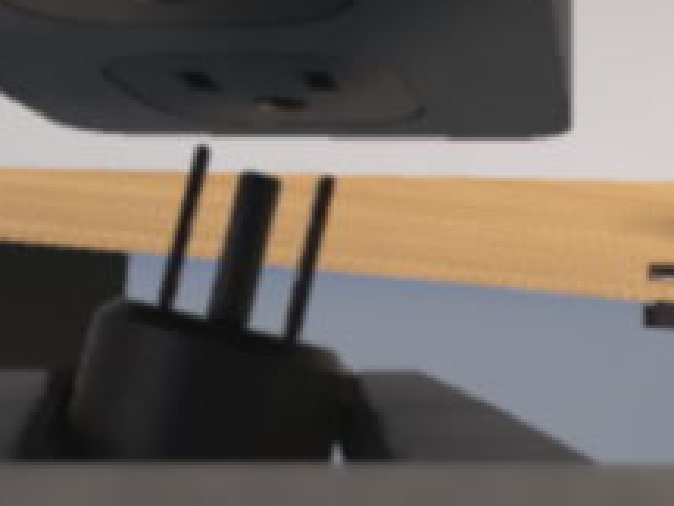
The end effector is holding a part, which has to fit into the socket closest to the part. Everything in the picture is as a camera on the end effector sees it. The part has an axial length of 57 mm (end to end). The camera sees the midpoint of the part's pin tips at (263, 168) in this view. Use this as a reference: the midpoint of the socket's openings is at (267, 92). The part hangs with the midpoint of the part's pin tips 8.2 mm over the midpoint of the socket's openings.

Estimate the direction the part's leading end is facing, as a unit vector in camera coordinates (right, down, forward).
[0.24, -0.95, 0.20]

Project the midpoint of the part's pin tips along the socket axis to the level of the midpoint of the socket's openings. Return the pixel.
(268, 91)

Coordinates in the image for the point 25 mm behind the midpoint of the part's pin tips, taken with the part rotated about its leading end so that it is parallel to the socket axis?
(250, 416)

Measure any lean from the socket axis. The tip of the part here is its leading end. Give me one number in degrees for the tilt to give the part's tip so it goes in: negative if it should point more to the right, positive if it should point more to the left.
+10°

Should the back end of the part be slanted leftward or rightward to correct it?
It should be slanted rightward.

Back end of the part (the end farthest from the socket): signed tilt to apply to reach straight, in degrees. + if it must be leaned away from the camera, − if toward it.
-3°

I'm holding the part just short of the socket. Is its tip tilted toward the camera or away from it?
Toward the camera.

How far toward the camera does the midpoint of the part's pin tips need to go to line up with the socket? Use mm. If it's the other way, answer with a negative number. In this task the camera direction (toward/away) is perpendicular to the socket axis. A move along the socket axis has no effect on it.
-0.4

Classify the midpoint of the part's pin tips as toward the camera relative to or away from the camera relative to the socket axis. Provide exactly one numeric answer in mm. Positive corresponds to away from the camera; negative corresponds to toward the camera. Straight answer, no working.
-0.4

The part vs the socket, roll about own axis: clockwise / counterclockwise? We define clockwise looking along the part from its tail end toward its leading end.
clockwise
